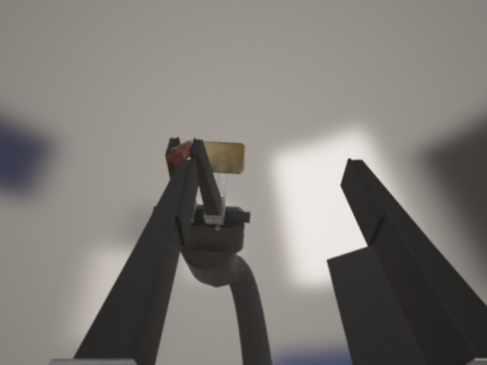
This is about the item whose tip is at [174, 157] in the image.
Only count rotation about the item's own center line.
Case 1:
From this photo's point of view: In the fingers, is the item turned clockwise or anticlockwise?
anticlockwise
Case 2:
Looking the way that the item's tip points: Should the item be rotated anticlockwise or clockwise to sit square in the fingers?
anticlockwise
